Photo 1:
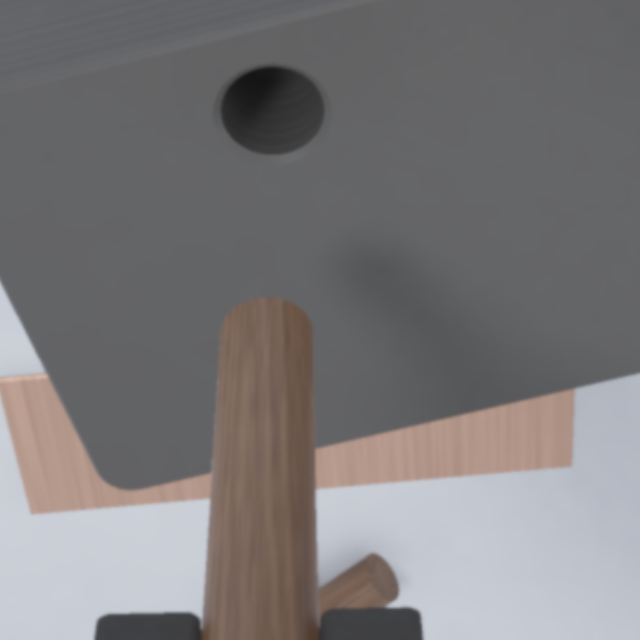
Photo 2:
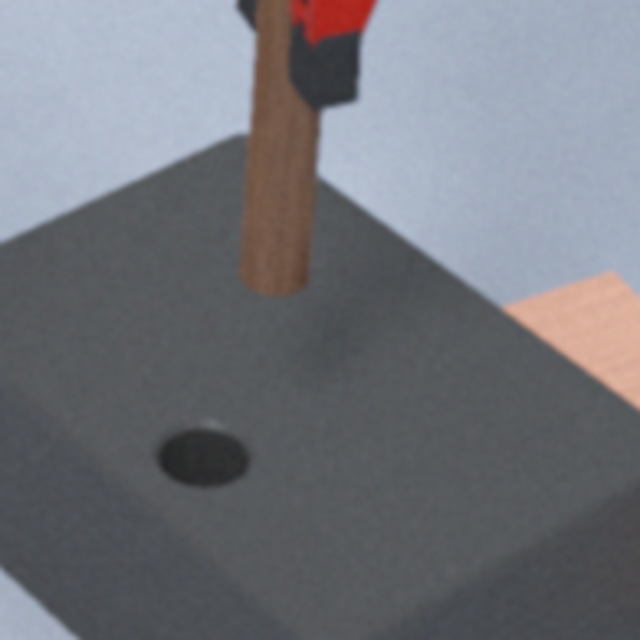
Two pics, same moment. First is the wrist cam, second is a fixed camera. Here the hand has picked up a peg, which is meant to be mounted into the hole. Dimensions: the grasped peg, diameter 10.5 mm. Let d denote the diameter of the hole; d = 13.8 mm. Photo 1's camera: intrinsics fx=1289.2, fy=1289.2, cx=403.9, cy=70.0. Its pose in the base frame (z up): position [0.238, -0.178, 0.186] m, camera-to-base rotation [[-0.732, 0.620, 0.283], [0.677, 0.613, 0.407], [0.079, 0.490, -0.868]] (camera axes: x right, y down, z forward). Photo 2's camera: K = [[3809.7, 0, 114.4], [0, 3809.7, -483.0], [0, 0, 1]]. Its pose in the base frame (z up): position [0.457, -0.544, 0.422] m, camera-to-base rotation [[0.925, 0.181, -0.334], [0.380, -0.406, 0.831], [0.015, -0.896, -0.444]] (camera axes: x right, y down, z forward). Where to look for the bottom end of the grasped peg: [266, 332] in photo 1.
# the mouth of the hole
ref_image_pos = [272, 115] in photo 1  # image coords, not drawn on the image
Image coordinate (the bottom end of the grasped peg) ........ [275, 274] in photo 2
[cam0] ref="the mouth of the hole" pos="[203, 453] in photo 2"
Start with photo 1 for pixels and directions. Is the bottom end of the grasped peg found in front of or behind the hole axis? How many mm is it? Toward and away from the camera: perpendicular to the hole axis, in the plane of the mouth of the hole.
behind, 10 mm
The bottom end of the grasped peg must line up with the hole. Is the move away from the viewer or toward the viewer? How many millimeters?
toward, 10 mm
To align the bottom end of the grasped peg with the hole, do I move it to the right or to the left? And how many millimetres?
0 mm
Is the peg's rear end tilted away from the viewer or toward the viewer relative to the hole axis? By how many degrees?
away, 1°
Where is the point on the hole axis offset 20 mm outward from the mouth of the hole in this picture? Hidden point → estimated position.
[271, 202]
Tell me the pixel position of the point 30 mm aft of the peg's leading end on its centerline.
[262, 547]
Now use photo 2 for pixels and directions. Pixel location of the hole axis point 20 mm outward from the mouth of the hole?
[207, 347]
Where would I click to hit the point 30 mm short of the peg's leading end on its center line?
[286, 106]
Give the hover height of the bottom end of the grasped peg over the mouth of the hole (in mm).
31 mm
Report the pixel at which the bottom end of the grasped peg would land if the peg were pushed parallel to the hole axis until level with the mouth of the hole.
[268, 438]
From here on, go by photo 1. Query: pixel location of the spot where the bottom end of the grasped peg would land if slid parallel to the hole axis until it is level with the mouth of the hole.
[270, 181]
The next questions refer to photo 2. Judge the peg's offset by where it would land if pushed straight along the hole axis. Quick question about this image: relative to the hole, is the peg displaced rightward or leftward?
It's displaced rightward.
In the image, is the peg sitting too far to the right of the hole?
Yes
